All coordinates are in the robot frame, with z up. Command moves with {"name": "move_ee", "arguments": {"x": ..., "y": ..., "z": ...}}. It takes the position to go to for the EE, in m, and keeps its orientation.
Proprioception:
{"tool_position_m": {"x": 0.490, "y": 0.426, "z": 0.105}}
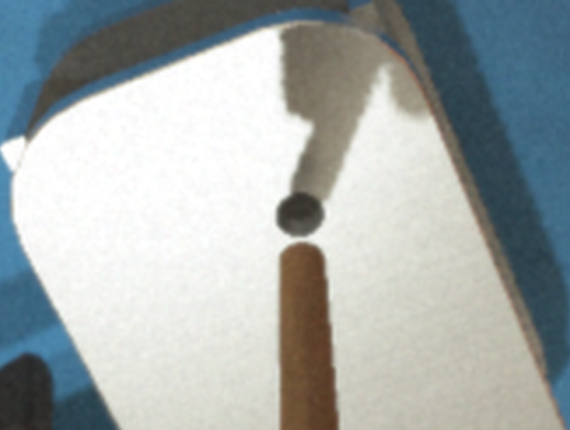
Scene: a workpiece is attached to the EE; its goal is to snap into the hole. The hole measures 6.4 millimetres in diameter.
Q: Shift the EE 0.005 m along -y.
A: {"name": "move_ee", "arguments": {"x": 0.490, "y": 0.421, "z": 0.105}}
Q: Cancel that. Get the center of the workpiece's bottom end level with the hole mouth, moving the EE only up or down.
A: {"name": "move_ee", "arguments": {"x": 0.490, "y": 0.426, "z": 0.094}}
